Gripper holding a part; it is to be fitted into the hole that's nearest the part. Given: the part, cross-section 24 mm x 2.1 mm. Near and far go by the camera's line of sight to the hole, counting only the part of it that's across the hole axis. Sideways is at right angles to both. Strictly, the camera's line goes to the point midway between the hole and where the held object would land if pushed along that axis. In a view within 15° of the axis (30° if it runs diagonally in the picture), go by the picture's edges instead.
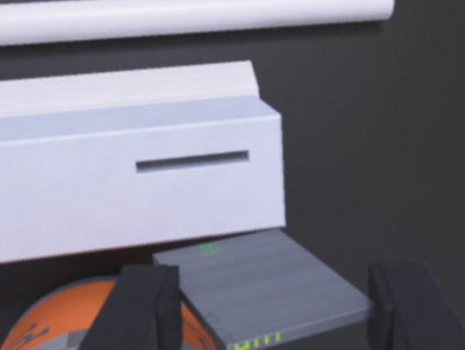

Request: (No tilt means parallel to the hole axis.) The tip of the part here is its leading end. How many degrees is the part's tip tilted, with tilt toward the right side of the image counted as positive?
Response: -11°

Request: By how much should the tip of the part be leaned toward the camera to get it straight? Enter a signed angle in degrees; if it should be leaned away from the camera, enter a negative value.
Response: -7°

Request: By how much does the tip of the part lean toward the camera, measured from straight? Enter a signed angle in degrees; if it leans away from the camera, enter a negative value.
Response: 7°

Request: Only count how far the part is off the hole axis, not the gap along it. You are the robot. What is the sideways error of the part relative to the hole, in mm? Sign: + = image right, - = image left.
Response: -3.2 mm

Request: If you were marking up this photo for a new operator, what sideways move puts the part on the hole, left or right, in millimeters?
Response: Right, 3.2 mm

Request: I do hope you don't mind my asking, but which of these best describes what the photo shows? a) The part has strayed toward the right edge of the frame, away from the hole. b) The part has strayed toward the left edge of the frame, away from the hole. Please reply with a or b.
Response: b

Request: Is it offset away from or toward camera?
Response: Away
